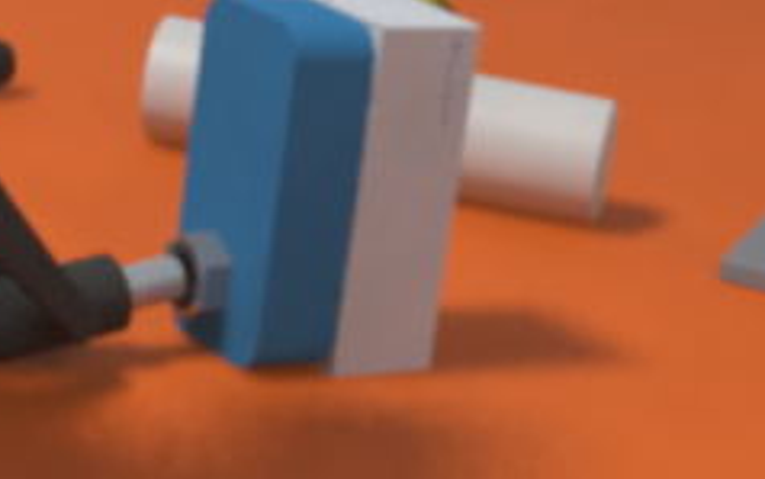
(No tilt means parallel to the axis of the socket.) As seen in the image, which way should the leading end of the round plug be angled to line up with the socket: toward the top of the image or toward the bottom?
bottom
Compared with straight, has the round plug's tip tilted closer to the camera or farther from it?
Closer to the camera.
